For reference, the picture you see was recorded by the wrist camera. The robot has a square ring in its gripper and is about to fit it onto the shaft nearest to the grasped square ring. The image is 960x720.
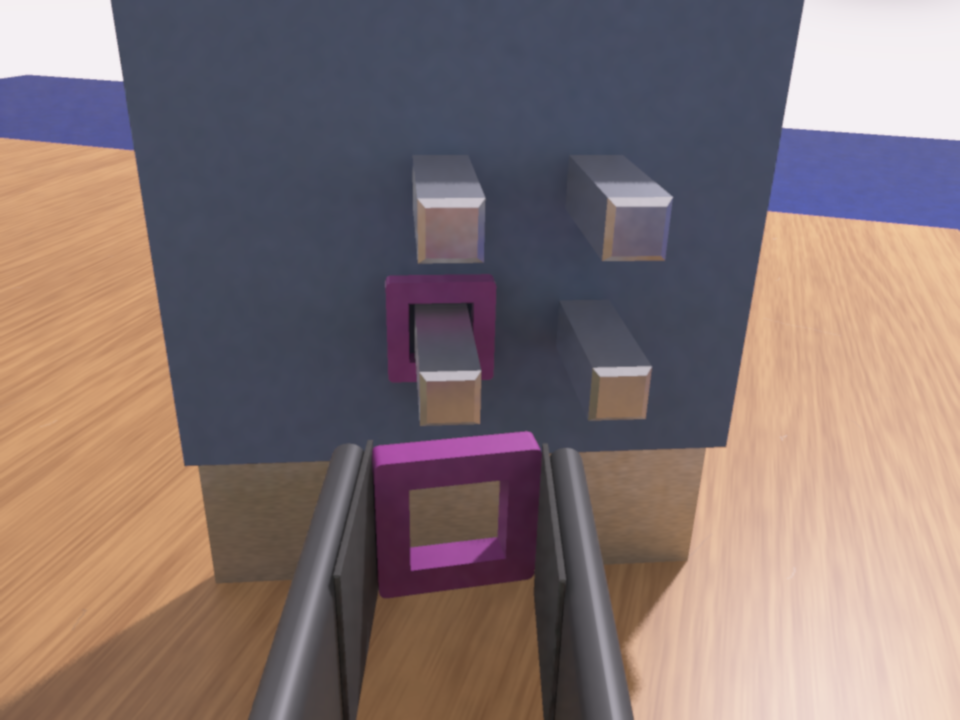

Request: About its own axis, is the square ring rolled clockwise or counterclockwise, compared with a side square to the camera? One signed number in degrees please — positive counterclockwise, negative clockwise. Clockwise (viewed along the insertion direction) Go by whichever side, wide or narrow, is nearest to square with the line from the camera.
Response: -14.4
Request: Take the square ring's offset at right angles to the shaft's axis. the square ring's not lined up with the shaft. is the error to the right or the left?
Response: to the left
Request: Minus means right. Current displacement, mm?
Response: 1.6 mm
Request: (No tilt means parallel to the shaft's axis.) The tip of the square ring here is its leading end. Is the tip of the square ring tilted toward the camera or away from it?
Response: toward
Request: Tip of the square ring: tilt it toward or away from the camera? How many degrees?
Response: Away, 1.6°
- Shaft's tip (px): (450, 401)
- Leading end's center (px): (452, 504)
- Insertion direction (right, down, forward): [-0.10, -0.43, 0.90]
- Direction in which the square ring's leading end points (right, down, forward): [-0.21, -0.44, 0.87]
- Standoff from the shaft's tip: 2.85 cm
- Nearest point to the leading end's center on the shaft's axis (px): (465, 507)
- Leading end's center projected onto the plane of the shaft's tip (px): (440, 399)
